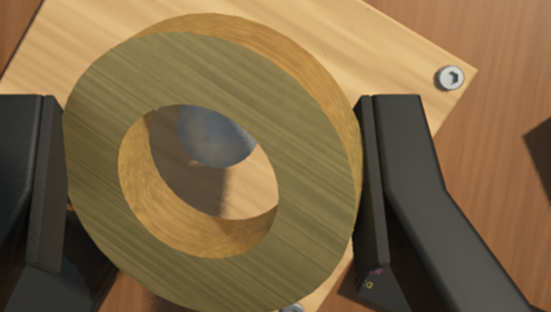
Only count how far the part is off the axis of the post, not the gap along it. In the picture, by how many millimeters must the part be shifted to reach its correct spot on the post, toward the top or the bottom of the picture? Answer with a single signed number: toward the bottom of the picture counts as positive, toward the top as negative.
-1.4 mm

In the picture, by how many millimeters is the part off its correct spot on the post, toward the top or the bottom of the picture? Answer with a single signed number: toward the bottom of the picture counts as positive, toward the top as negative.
+1.4 mm

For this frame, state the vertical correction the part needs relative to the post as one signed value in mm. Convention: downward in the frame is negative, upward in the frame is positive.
+1.4 mm

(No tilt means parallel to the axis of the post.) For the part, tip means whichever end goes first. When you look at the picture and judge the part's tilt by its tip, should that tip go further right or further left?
The tip should go further left.

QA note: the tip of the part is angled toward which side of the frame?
Right

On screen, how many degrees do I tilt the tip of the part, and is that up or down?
14°, down

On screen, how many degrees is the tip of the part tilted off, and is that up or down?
14°, up

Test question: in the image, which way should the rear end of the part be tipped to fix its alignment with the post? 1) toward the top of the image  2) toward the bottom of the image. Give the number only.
1

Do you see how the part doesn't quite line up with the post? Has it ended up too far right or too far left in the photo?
It's ended up too far right.

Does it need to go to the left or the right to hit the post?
left

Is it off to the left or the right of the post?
right
